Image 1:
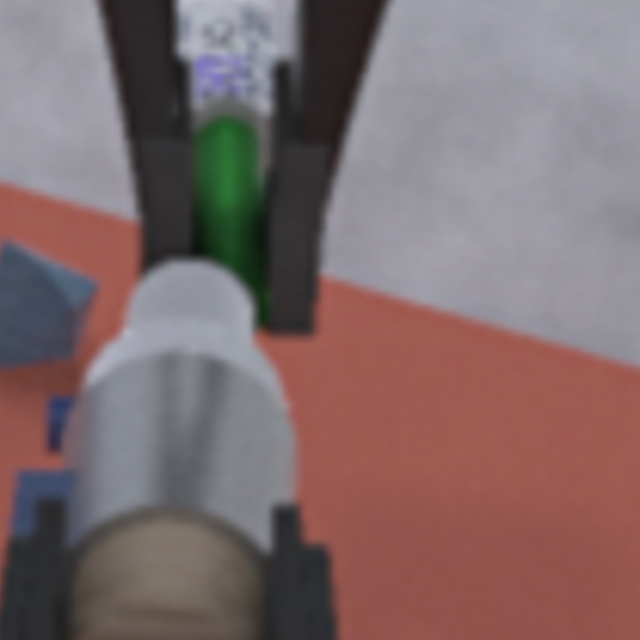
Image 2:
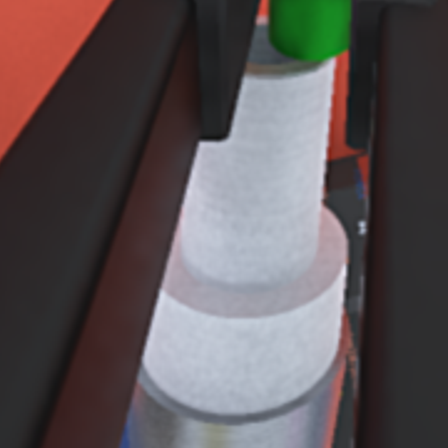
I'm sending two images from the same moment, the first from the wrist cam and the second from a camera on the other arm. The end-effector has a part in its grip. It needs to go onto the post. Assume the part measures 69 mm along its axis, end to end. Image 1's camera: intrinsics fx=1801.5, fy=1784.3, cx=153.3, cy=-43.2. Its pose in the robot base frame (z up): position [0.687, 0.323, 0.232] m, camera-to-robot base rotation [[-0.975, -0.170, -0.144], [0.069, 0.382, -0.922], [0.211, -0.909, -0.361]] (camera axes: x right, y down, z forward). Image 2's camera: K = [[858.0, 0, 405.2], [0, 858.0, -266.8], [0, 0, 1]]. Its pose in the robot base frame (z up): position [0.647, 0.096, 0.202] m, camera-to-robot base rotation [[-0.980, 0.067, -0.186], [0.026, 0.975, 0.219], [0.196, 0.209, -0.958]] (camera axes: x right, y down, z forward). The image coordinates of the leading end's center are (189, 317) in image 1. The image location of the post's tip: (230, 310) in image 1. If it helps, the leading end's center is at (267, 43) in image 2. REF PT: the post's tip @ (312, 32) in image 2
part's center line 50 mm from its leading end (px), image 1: (171, 563)
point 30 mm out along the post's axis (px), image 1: (234, 493)
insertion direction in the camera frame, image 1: [0.02, -0.45, 0.89]
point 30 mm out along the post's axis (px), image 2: (302, 255)
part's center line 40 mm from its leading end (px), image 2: (235, 398)
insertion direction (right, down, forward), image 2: [0.07, -0.96, -0.29]
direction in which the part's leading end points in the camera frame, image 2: [0.10, -0.99, -0.07]
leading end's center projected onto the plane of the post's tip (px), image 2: (267, 29)
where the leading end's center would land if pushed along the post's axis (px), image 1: (190, 308)
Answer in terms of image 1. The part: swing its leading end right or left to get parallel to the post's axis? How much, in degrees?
left, 1°
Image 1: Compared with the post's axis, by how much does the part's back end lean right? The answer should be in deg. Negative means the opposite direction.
-1
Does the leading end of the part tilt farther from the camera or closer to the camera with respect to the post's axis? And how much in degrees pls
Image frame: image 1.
farther, 13°
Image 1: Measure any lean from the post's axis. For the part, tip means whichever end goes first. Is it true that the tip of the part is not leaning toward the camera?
Yes
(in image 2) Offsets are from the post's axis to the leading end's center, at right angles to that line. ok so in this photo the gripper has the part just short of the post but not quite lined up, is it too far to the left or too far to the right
too far to the left
